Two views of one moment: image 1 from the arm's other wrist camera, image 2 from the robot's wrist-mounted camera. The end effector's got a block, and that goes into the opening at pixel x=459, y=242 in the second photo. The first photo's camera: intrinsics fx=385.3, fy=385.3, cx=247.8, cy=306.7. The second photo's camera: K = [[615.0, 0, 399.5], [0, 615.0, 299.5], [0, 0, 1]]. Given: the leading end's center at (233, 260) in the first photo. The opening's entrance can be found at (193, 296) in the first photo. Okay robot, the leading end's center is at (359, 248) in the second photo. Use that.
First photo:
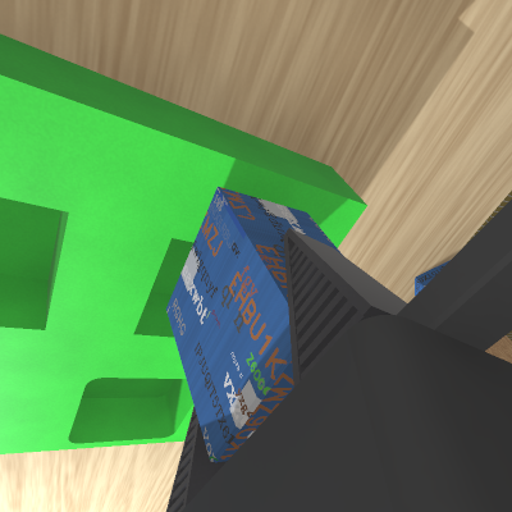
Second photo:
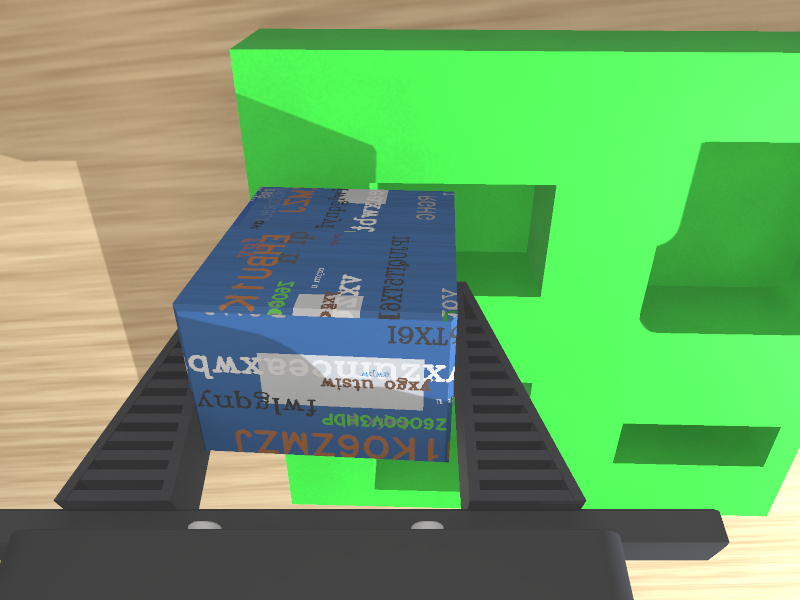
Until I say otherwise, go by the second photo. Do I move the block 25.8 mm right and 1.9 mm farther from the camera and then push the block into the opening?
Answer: No. Tilt the block's back end 2° right, pivoting on its leading end. Then make that move, and guide it straight in.
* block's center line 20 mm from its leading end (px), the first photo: (254, 301)
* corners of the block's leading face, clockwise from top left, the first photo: (218, 188), (302, 212), (244, 312), (168, 305)
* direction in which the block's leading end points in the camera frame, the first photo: [-0.34, -0.68, 0.65]
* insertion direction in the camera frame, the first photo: [-0.30, -0.70, 0.65]
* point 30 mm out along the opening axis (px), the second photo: (465, 303)
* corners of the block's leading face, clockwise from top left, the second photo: (265, 189), (450, 193), (445, 303), (278, 297)
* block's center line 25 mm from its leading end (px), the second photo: (345, 298)
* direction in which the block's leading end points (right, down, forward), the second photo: [0.07, -0.50, 0.86]
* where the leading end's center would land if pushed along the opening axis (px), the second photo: (362, 232)
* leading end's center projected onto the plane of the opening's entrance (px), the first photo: (226, 243)
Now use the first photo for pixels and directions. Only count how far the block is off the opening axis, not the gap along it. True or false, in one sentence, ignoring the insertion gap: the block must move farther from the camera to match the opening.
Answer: True, it must move farther from the camera.
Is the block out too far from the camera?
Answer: No
